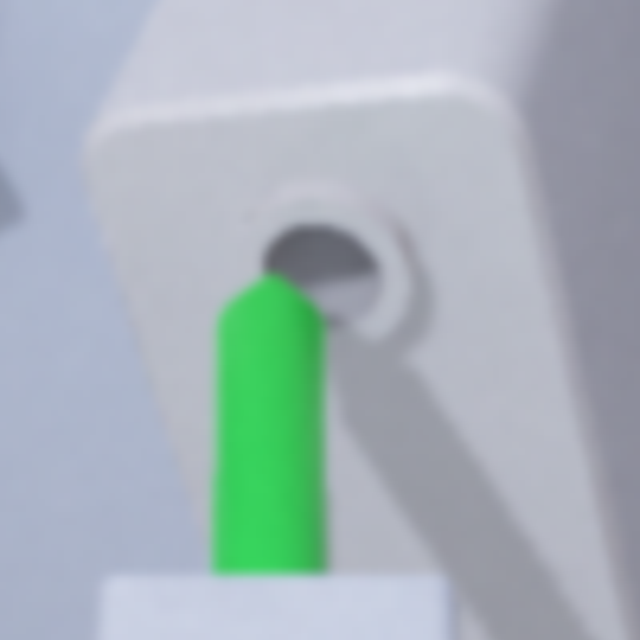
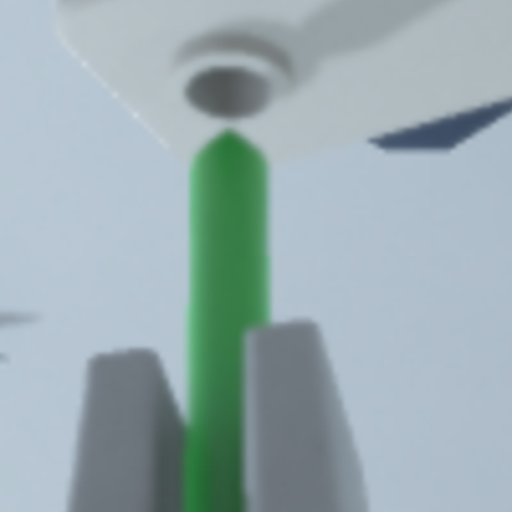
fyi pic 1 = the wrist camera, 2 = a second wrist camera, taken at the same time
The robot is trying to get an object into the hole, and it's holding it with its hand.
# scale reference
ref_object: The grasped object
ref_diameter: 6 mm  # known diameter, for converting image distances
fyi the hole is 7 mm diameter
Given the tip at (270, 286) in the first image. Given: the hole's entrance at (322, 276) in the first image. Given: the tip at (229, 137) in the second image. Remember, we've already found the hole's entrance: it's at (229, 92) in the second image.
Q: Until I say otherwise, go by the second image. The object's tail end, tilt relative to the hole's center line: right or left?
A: right
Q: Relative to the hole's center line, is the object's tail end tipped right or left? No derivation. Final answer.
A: right
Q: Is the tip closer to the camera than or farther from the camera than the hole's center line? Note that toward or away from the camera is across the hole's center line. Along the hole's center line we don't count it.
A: farther
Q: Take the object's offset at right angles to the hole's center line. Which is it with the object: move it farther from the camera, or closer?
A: Move it closer to the camera, 2.4 mm.
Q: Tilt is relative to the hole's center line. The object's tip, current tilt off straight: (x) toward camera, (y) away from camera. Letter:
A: y
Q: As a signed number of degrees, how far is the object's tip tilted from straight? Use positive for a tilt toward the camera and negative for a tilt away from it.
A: -15°
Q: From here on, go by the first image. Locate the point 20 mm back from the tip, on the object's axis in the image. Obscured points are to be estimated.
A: (270, 539)
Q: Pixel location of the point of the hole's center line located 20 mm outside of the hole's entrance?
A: (234, 490)
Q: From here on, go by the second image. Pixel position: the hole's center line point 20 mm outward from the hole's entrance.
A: (220, 313)
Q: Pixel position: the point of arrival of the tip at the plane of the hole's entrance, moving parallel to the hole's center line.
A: (230, 111)
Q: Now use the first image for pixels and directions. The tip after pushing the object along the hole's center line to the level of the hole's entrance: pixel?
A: (281, 262)
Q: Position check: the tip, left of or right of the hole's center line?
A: left
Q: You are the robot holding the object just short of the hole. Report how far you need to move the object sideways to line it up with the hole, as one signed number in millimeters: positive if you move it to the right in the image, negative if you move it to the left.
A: +2.4 mm
